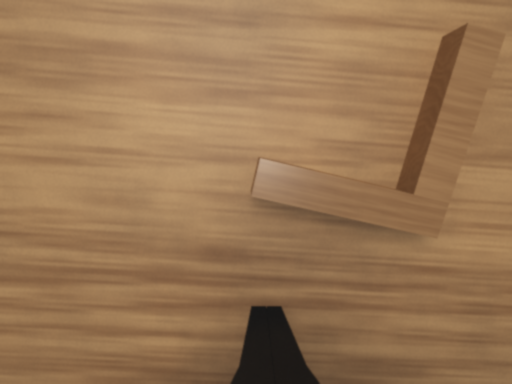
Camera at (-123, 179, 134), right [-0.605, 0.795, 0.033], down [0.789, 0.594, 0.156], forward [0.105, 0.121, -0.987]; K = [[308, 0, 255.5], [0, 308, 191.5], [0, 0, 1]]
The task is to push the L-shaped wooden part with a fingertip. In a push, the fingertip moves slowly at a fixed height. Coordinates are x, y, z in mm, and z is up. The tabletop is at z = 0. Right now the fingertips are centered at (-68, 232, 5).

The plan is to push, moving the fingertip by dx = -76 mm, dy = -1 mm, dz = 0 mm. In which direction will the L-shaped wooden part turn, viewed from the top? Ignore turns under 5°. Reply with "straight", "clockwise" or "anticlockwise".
straight

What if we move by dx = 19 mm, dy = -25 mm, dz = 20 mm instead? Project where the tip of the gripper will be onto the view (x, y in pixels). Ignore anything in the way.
(188, 343)
